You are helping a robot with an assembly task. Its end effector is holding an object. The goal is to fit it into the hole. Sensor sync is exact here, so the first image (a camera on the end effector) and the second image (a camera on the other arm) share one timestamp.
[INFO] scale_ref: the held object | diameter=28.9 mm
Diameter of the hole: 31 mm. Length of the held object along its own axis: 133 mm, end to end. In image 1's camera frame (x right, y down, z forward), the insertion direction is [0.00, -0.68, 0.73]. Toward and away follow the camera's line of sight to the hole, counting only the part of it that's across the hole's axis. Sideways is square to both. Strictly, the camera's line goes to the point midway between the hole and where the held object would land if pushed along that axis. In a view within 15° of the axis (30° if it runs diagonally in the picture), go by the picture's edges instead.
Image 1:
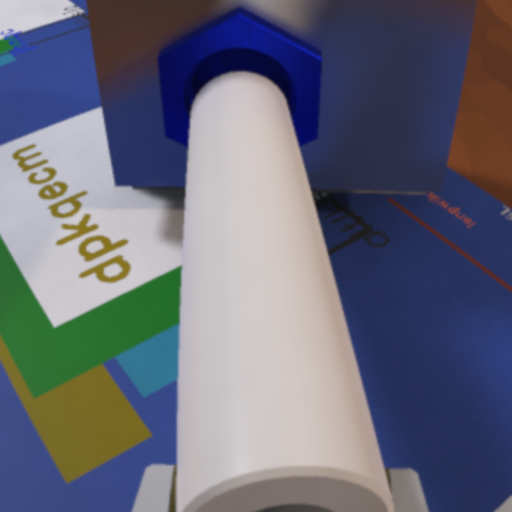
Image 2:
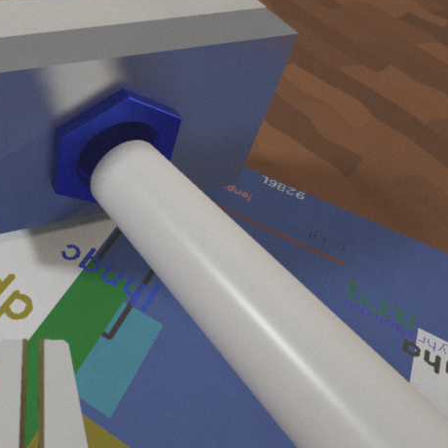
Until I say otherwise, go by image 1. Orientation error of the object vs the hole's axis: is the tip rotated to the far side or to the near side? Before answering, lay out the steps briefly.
If it were straight, the object would be seen about 31° from end-on
It's seen about 23° from end-on
Its rear end leans 31 - 23 = 8° to the near side, so its tip points to the far side
Answer: Far side

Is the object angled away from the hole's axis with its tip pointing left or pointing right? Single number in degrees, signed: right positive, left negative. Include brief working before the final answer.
Tip at (239,117)
50 mm back along its center line: (248,205)
If it were straight, that would be at (225,228)
The difference has a component of 20.1 px right
At about 4.34 px/mm, that's 20.1 / 4.34 = 4.6 mm
Its rear end leans asin(4.6 / 50) = 5° that way, so its tip points left
Answer: -5

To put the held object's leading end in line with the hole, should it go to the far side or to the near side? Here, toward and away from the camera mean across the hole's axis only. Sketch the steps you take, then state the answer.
Image 1: tip at (239,117), hole at (239,99)
Image 2: tip at (124,173), hole at (118,157)
Let g be the gap along the axis, d the offset away from image 1's camera, and s the offset to the right in image 1
s ≈ 0.8 mm
In image 1 it looks 5.5 mm out along the axis: 0.49 g + 0.87 d = 5.5
In image 2 it looks 6.5 mm out along the axis: 0.76 g + 0.51 d + 0.4 s = 6.5
Solving: g = 6.3 mm, d = 2.8 mm
Answer: Near side
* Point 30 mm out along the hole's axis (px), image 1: (231,155)
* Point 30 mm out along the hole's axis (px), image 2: (153,215)
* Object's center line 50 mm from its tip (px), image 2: (210,265)
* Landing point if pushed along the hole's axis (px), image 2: (118,162)
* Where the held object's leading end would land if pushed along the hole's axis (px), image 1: (241,107)

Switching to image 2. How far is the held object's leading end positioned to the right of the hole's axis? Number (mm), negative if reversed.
-1.0

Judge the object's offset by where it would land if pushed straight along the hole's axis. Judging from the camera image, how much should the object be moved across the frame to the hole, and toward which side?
1.0 mm toward the right
